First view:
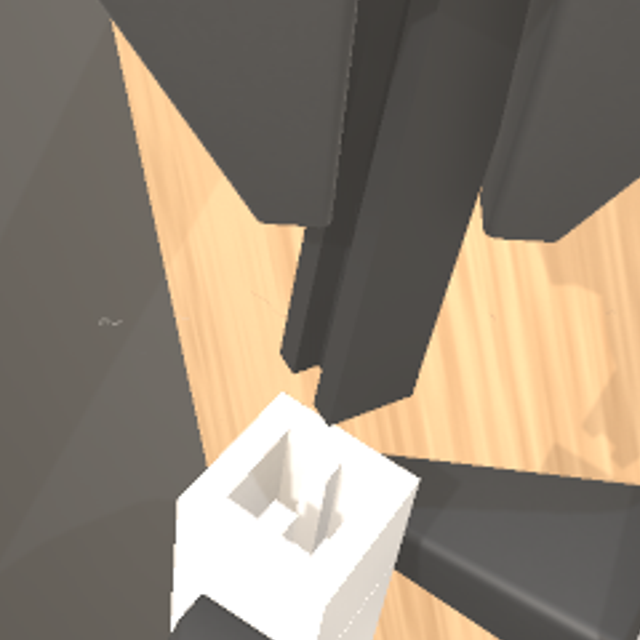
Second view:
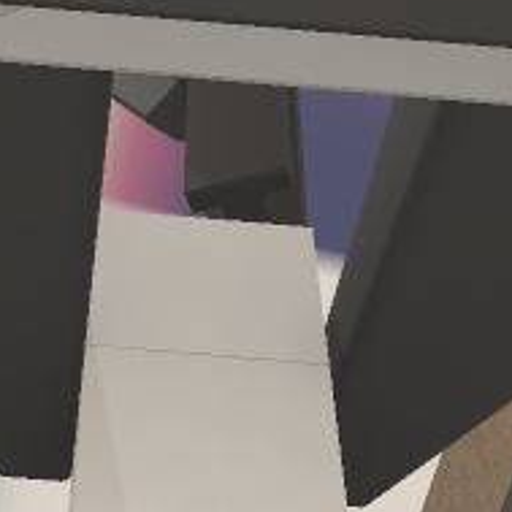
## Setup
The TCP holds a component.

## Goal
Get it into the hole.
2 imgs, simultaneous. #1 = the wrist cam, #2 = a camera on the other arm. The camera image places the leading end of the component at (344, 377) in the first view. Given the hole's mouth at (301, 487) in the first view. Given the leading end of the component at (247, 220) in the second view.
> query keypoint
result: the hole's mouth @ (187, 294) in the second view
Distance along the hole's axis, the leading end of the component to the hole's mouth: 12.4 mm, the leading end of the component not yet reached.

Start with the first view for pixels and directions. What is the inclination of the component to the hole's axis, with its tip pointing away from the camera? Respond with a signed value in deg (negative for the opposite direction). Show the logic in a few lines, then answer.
Tip at (344, 377)
30 mm back along its center line: (401, 163)
If it were straight, that would be at (387, 161)
The difference has a component of 1.5 px farther from the camera
At about 6.6 px/mm, that's 1.5 / 6.6 = 0.2 mm
Its tail end leans asin(0.2 / 30) = 0° that way
So: 0
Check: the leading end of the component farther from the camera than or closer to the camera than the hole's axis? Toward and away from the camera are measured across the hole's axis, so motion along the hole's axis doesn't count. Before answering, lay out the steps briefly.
The first view: tip at (344, 377), hole at (301, 487)
The second view: tip at (247, 220), hole at (187, 294)
Let g be the gap along the axis, d the offset away from the first view's camera, and s the offset to the right in the first view
s ≈ 2.4 mm
In the first view it looks 12.1 mm out along the axis: 0.57 g + 0.82 d - 0.01 s = 12.1
In the second view it looks 7.5 mm out along the axis: 0.69 g - 0.41 d + 0.59 s = 7.5
Solving: g = 12.5 mm, d = 6.1 mm
So: Farther
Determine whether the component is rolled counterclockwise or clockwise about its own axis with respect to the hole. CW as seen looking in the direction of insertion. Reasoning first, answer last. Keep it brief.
Across its tip, its midline runs from (306, 390) to (381, 364)
Matched to the hole, that would run from (319, 403) to (368, 352)
So it's rolled about 25° clockwise
So: Clockwise
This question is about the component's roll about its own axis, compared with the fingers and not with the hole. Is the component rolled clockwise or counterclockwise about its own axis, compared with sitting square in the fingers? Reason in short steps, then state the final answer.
Across its tip, its midline runs from (306, 390) to (381, 364)
Square in the fingers, that would run from (300, 371) to (388, 382)
So it's rolled about 31° counterclockwise
So: Counterclockwise
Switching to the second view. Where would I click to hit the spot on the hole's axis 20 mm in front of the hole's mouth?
(185, 165)
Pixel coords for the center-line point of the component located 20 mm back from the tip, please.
(245, 103)
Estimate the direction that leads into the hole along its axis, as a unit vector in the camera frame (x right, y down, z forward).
[-0.07, 0.78, -0.62]
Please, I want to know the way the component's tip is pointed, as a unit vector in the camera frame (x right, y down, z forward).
[-0.09, 0.80, -0.60]
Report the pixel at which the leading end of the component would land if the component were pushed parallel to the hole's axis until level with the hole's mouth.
(253, 303)
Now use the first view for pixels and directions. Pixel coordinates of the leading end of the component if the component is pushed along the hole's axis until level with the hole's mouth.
(330, 447)
